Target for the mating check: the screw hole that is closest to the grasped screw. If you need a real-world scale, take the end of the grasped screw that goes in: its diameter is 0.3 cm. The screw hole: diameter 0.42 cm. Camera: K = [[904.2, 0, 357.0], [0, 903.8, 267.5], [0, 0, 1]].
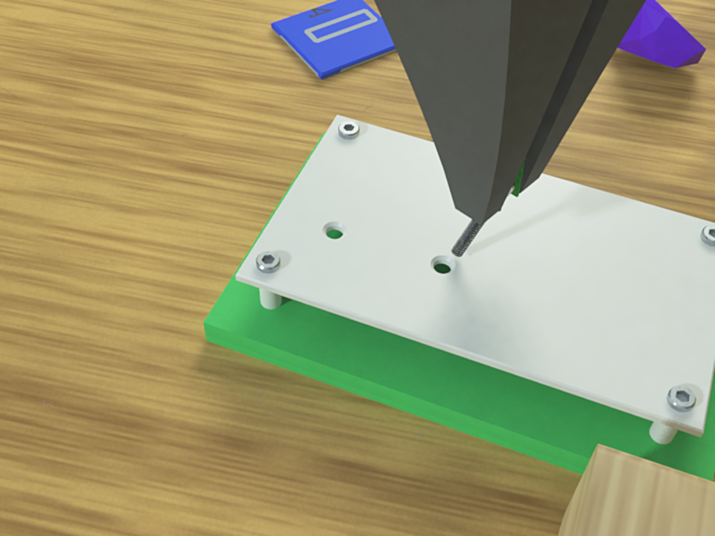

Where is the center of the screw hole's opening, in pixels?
[442, 264]

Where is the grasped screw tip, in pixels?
[456, 253]

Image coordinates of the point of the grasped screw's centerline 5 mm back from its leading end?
[467, 237]

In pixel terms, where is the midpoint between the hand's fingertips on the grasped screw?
[497, 197]

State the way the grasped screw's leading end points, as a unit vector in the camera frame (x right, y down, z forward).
[-0.42, 0.70, 0.58]

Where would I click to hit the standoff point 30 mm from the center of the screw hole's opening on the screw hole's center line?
[457, 168]

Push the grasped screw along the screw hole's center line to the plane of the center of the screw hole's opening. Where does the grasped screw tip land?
[455, 257]

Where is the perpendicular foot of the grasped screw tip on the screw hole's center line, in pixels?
[443, 260]

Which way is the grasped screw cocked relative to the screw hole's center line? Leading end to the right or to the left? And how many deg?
left, 21 deg

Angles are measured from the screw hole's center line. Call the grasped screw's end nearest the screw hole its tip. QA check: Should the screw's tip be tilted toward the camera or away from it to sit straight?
The tip should be tilted 15° away from the camera.

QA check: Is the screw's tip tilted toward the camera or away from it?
The tip is tilted 15° toward the camera.

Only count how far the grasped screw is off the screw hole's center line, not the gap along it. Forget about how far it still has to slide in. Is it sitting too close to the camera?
No

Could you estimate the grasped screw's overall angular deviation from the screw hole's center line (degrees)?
26 deg

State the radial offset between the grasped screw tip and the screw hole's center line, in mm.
4 mm
